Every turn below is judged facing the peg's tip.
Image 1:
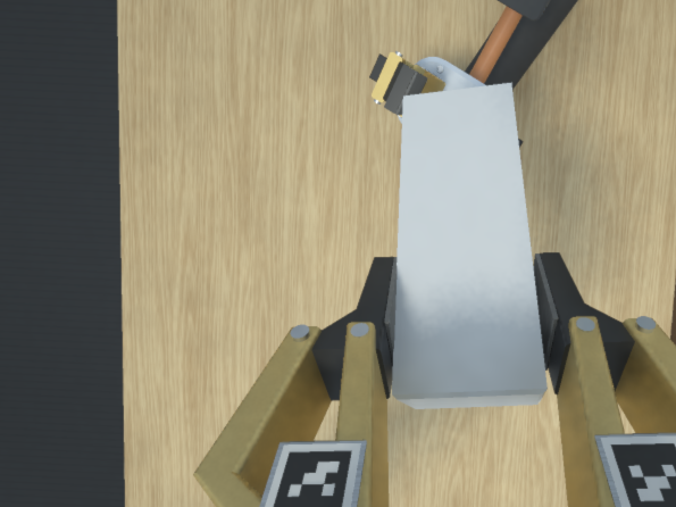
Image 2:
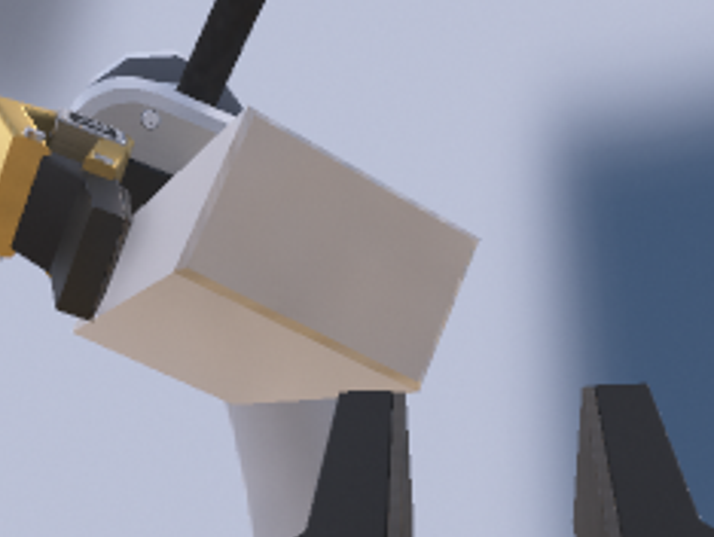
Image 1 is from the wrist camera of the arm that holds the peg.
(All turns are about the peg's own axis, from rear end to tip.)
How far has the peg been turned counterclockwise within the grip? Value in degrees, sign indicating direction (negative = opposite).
-7
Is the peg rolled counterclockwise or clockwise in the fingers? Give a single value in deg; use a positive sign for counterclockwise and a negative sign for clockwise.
-7
